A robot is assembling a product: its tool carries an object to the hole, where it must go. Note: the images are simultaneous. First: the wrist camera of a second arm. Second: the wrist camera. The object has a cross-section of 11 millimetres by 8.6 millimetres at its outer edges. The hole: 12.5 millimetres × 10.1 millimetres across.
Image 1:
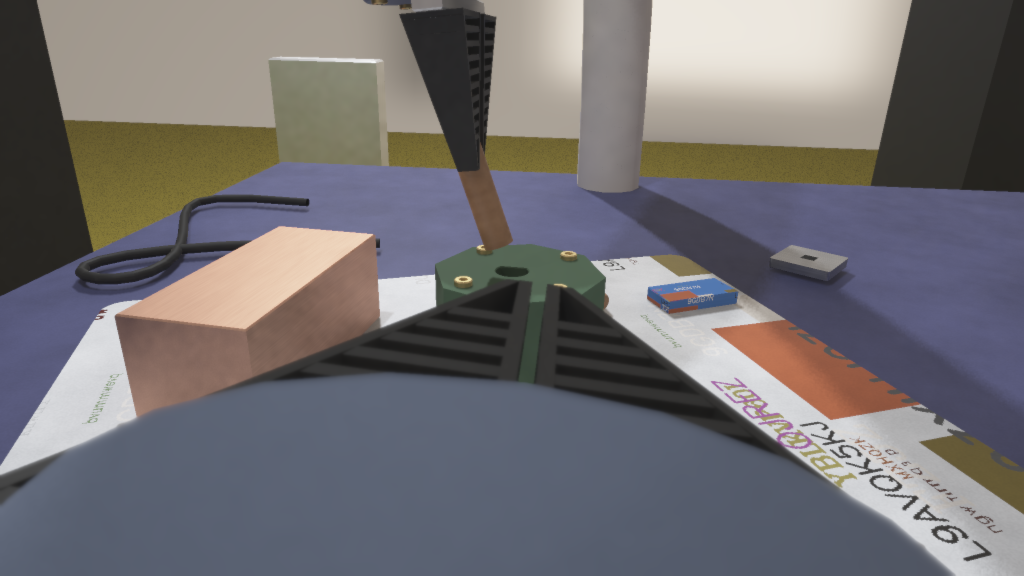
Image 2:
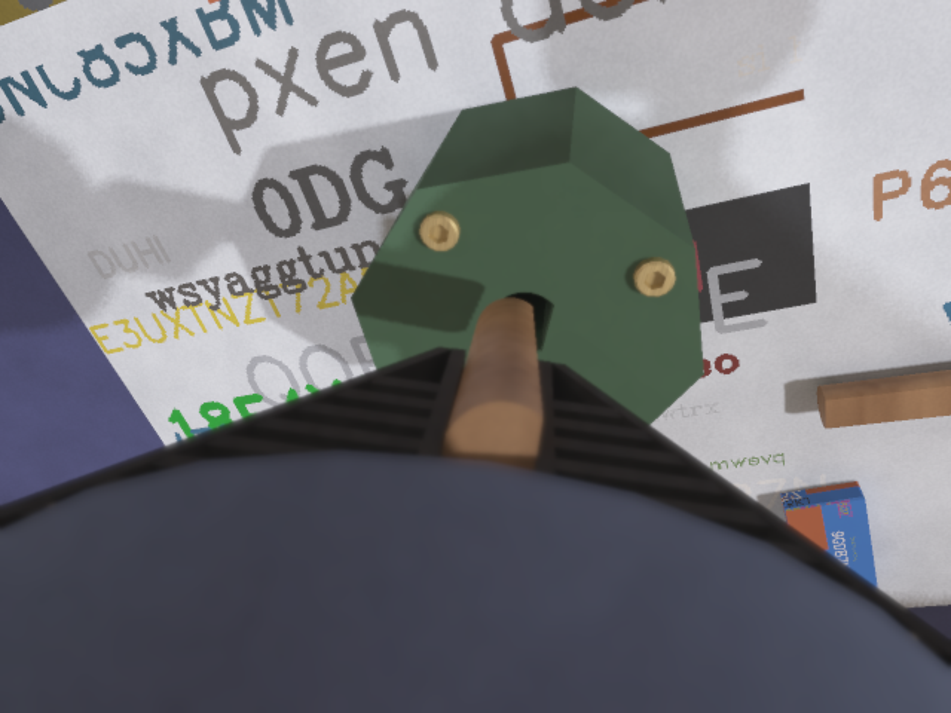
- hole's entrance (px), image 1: (512, 270)
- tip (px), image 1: (499, 244)
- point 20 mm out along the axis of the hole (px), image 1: (513, 219)
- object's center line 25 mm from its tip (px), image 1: (477, 180)
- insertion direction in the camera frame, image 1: [-0.02, 0.93, 0.38]
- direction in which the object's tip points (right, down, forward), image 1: [0.31, 0.91, 0.29]
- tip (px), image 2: (509, 330)
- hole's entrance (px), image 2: (524, 323)
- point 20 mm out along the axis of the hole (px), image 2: (514, 388)
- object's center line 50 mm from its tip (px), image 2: (502, 440)
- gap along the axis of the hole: 10.9 mm
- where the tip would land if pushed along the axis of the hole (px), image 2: (515, 298)
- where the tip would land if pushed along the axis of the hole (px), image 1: (498, 272)
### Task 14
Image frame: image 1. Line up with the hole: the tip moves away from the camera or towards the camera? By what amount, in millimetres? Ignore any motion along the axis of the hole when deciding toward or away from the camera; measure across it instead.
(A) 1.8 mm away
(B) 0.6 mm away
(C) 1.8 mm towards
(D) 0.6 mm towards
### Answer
A
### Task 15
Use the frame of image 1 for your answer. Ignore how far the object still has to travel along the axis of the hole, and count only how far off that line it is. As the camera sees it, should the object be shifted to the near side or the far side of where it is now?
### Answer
the far side
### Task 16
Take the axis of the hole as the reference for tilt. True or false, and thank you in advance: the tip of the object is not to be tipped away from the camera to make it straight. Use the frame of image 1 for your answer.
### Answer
False
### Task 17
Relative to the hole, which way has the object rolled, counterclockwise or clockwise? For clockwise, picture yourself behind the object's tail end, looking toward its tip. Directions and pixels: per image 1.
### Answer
counterclockwise
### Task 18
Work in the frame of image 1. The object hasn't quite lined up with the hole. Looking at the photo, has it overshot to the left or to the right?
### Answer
It has overshot to the left.
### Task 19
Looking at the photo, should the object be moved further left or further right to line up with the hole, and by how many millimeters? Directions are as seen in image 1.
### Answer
Further right, 5.1 mm
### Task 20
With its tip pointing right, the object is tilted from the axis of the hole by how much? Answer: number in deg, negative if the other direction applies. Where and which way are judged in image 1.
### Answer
19
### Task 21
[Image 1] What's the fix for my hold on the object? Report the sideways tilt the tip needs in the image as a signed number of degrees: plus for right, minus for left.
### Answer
-19°
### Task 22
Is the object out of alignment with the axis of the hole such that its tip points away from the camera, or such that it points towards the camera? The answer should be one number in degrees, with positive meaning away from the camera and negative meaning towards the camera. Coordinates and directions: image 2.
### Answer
20
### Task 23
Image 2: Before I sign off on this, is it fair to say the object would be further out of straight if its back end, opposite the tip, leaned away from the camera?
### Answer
No
